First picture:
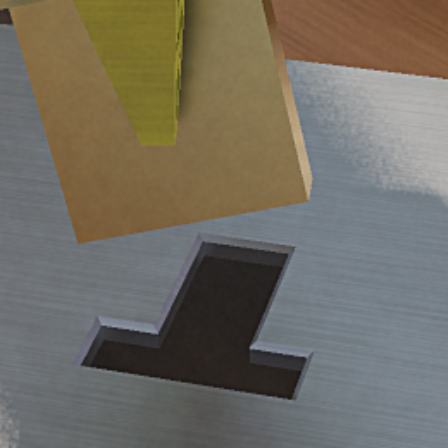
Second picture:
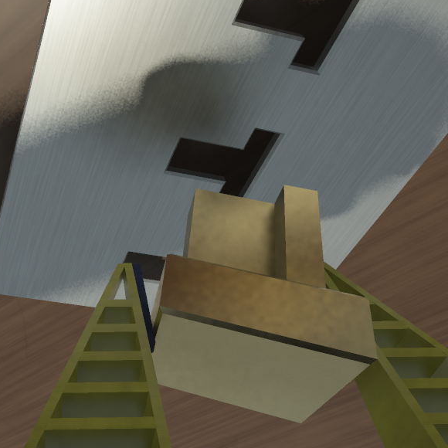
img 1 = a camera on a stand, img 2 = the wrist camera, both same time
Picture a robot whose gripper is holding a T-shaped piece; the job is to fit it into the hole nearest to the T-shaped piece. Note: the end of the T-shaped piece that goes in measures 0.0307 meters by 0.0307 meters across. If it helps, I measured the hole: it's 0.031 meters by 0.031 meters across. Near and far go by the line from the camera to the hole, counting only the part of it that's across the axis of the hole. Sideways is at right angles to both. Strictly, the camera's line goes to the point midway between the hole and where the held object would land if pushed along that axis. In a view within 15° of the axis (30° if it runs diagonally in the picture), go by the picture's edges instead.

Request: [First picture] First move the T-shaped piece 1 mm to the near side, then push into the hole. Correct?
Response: No. That move goes the wrong way. Tilt the T-shaped piece's back end 10° right and 18° to the near side, pivoting on its tip. Twist it 13° clockwise, as seen from its back end. Shift the T-shaped piece 1 mm to the far side. Then guide it straight in.
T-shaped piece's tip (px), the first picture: (205, 181)
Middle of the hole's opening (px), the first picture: (216, 307)
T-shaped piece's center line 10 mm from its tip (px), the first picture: (188, 113)
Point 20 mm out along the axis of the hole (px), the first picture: (207, 198)
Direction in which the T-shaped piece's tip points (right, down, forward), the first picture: [0.21, 0.89, 0.40]
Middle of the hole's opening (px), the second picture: (217, 164)
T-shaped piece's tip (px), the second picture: (244, 212)
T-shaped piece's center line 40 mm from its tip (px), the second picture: (239, 341)
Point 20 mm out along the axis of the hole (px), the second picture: (235, 204)
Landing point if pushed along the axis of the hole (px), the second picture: (221, 164)
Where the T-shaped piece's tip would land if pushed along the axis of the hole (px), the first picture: (216, 313)
